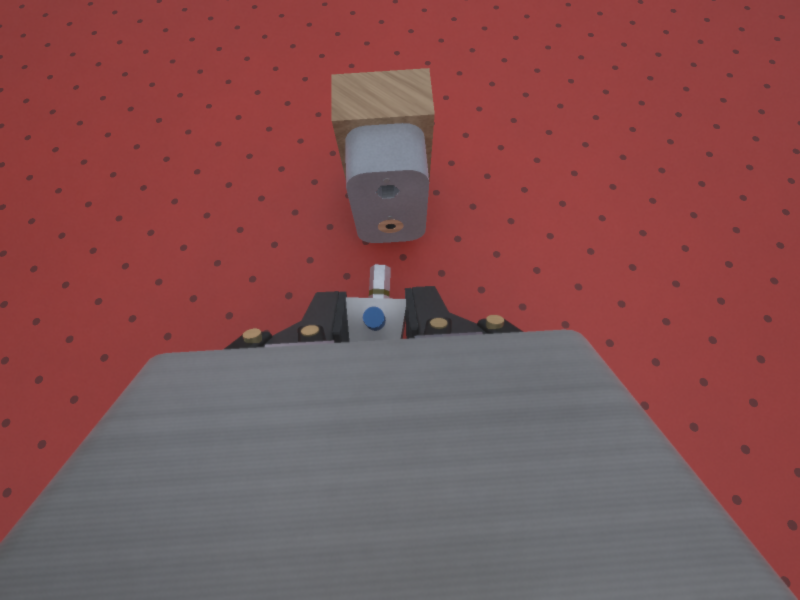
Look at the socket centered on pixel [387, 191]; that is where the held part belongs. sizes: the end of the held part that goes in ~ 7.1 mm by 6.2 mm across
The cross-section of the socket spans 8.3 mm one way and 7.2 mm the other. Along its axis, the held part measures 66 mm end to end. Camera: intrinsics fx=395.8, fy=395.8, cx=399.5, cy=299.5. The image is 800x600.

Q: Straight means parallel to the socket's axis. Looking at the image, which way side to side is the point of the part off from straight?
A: Right
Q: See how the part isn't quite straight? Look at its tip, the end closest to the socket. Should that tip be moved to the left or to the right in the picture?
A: Left
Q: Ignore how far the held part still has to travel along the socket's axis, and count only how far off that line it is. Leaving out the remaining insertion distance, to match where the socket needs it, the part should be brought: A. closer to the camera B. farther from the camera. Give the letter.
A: A
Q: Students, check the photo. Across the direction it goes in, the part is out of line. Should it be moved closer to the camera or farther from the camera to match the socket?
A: Closer
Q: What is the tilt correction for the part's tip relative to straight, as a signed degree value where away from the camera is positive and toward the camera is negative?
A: +8°
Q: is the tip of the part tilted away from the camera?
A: no
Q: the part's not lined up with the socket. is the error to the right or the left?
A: to the left
